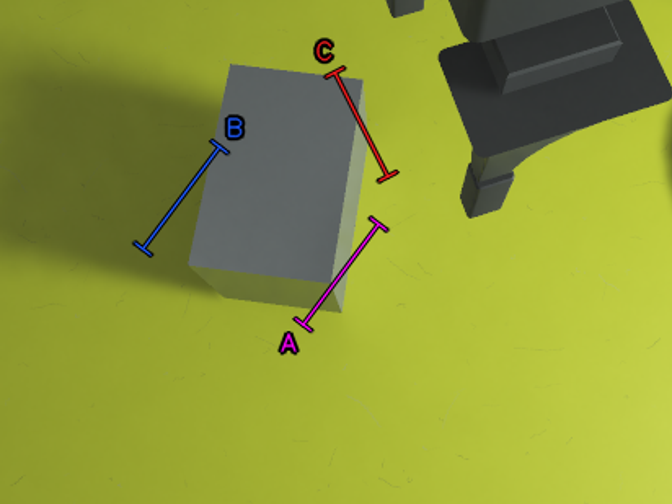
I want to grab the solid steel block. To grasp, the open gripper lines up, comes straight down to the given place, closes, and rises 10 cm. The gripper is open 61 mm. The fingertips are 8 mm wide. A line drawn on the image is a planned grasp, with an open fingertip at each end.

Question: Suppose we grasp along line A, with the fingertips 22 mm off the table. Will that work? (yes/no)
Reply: no
